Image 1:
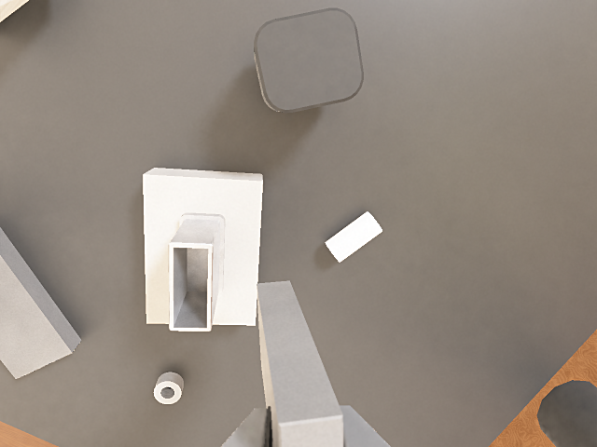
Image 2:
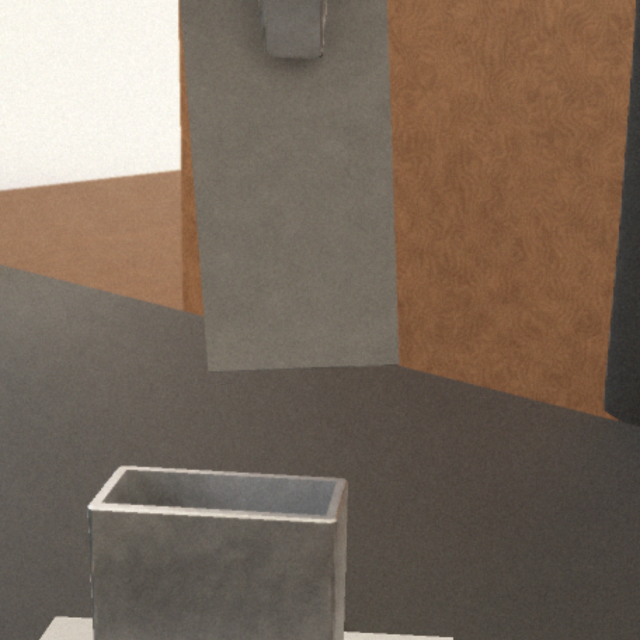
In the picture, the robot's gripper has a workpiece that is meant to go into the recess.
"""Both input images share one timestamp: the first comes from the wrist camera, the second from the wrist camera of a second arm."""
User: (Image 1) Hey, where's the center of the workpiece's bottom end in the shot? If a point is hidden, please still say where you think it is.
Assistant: [275, 323]
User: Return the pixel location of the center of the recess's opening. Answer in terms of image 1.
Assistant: [190, 288]
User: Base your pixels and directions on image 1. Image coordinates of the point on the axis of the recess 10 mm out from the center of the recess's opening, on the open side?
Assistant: [186, 299]
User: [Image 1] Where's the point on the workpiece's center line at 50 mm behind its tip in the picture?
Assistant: [291, 396]
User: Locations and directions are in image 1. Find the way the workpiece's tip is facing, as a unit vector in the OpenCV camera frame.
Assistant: [-0.15, -0.20, 0.97]
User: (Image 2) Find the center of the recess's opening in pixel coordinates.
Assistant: [223, 491]
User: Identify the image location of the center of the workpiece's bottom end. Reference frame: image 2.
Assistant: [306, 361]
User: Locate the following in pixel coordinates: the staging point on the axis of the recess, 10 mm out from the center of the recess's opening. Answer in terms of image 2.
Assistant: [222, 436]
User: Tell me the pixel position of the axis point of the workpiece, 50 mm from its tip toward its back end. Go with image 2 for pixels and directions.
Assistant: [292, 97]
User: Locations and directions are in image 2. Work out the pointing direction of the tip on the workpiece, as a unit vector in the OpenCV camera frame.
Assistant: [0.01, 0.97, 0.25]
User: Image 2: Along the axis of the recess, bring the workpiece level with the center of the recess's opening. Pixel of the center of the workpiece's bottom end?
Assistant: [305, 421]
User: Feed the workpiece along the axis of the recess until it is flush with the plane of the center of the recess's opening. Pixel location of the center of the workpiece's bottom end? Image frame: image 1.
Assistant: [273, 309]
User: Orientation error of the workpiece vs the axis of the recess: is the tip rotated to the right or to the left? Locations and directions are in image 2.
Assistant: right
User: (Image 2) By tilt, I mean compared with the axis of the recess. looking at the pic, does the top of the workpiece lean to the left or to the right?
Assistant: left
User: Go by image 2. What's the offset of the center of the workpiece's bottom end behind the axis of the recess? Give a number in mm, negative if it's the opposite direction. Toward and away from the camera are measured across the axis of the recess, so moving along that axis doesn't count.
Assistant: 33.7
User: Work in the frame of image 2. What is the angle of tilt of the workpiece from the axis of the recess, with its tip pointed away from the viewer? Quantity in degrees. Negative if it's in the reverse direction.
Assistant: -3
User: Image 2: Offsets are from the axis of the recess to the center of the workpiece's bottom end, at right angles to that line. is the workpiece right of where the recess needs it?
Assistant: yes
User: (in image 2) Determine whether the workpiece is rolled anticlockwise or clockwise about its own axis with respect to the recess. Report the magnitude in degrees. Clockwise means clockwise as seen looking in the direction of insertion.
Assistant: anticlockwise, 6°
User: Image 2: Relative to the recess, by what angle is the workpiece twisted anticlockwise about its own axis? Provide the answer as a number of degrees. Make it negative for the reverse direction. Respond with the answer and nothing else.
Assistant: 6
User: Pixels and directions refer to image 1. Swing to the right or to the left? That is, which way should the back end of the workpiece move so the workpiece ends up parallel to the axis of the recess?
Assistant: left
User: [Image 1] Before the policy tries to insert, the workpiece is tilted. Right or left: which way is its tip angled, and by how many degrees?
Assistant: Left, 2 degrees
